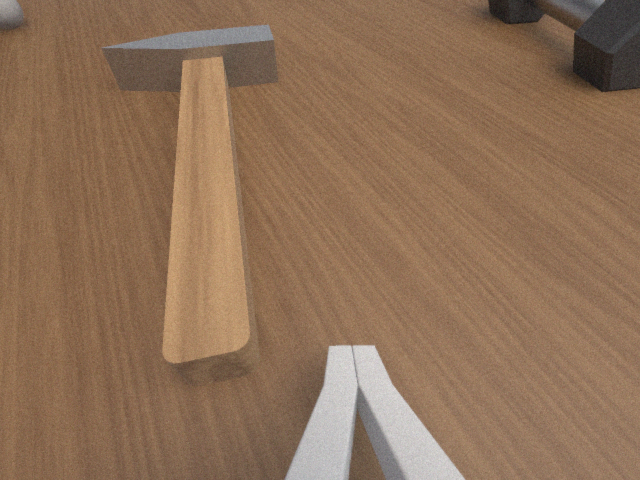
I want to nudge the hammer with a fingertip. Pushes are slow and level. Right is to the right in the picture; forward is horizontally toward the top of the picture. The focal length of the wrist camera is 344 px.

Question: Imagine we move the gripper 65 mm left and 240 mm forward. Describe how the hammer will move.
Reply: It slides, and turns counterclockwise by about 15° (seen from above).

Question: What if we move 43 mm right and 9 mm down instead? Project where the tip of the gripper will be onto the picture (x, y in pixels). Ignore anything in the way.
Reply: [471, 366]
